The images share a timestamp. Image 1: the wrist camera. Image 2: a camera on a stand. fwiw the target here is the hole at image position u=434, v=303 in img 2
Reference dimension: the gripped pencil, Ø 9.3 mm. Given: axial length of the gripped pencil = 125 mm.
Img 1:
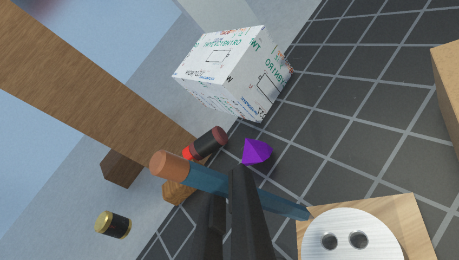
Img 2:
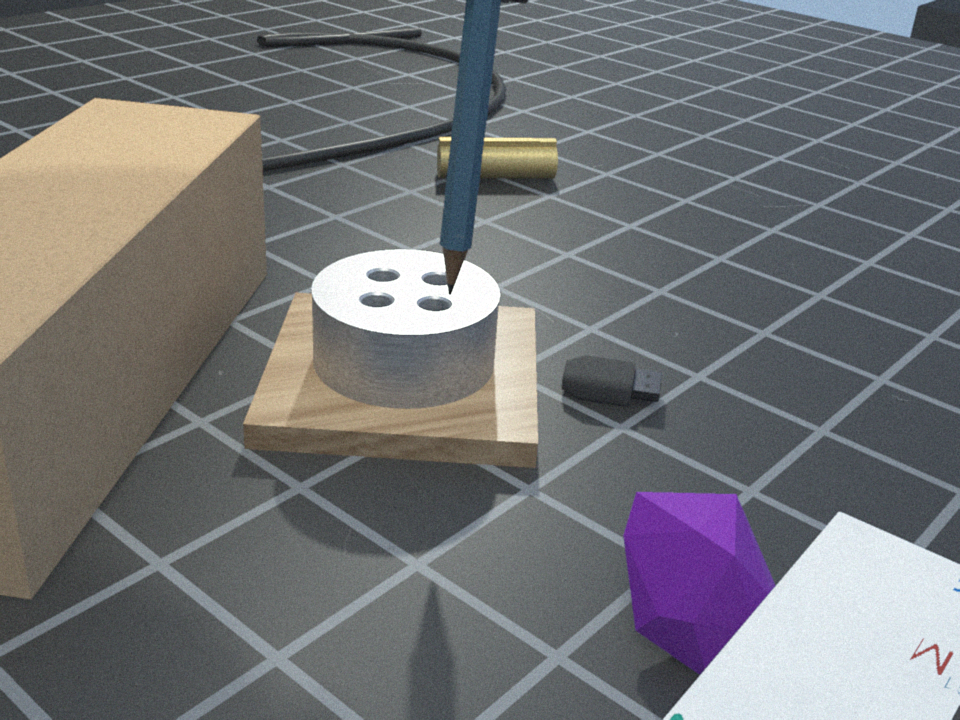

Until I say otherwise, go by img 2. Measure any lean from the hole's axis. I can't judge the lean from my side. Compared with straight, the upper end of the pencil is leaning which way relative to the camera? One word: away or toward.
away
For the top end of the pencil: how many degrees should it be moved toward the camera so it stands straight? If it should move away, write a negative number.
+8.1°
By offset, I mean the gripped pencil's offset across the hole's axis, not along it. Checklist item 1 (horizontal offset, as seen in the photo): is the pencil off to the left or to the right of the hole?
Right
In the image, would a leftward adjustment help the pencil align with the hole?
Yes
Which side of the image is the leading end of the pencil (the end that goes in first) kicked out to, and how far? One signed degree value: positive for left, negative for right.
3.5°
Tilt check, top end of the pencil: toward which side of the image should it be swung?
Left
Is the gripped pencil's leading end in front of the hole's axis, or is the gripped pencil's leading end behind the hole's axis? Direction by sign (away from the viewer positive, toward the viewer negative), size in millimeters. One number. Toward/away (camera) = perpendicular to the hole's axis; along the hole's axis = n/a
-12.8
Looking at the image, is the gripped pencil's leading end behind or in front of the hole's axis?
in front
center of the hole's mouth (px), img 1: (329, 241)
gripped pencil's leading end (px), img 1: (313, 217)
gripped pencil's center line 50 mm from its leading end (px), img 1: (273, 203)
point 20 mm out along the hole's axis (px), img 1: (316, 232)
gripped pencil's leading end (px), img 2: (449, 294)
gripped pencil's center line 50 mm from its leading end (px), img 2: (469, 123)
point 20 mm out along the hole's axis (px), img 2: (436, 243)
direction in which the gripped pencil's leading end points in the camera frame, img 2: [-0.12, 0.92, 0.36]
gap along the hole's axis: 9.6 mm
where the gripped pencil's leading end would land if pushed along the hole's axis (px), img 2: (448, 323)
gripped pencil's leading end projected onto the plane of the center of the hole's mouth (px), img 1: (319, 222)
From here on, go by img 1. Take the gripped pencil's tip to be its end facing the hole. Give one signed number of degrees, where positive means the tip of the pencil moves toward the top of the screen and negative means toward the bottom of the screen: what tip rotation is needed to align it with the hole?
-7.8
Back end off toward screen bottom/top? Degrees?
Toward screen bottom, 7.8°
